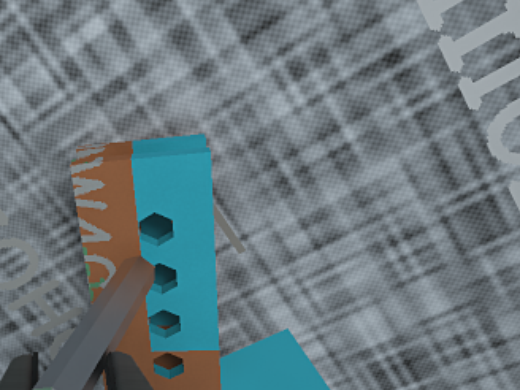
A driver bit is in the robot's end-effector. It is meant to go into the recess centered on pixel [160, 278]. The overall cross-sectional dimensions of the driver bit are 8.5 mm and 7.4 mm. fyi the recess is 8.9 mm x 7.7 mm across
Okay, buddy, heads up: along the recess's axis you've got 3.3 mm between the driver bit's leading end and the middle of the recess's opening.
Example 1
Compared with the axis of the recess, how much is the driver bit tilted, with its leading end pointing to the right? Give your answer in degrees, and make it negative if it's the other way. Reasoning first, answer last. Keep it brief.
Leading end at (139, 269)
30 mm back along its center line: (85, 355)
If it were straight, that would be at (137, 360)
The difference has a component of 53.2 px to the left
At about 5.58 px/mm, that's 53.2 / 5.58 = 9.5 mm
Its tail end leans asin(9.5 / 30) = 18° that way, so its leading end points to the right
=> +18

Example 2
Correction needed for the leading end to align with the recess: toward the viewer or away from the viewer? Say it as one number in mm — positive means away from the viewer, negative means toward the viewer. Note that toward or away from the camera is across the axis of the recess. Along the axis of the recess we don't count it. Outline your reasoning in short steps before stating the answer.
Leading end at (139, 269), recess at (160, 278)
Gap along the axis ≈ 3.3 mm
Pushed straight in, it lands at (140, 262)
Its miss has a component of 16.4 px toward the viewer
Scale that way ≈ 3.61 px/mm
Offset = 16.4 / 3.61 = 4.5 mm
=> +4.5

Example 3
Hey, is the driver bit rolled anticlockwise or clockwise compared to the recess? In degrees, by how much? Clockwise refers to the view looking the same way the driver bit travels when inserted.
clockwise, 8°

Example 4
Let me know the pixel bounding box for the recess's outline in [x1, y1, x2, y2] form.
[143, 263, 177, 293]

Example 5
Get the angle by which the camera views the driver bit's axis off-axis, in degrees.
38°

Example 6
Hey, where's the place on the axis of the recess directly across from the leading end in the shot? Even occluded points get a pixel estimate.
(160, 286)
